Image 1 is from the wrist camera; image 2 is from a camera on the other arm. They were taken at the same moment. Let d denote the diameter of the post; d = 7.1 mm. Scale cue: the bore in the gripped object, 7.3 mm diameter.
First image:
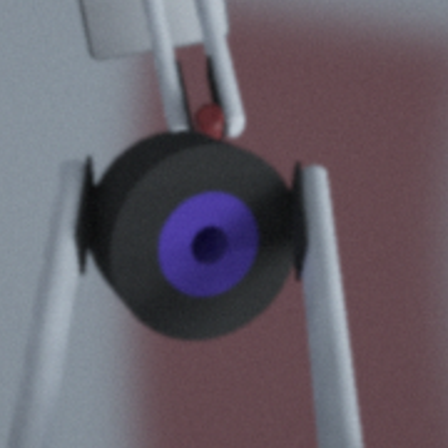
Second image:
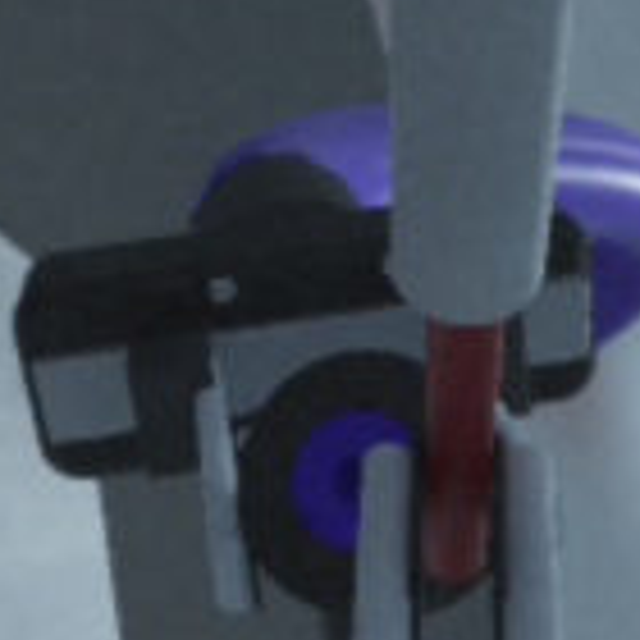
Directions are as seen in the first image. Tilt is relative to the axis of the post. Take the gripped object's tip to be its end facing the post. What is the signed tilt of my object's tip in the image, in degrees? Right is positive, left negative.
-22°
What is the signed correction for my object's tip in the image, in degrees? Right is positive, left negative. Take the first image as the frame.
22°
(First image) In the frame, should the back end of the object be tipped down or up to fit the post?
up
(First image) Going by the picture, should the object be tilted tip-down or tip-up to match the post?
tip-down
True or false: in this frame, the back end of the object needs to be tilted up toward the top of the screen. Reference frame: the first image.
True
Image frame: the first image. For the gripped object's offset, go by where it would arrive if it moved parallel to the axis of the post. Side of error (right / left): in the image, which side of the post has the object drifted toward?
Left
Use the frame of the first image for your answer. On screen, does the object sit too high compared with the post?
No
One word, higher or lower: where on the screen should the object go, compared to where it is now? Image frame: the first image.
higher
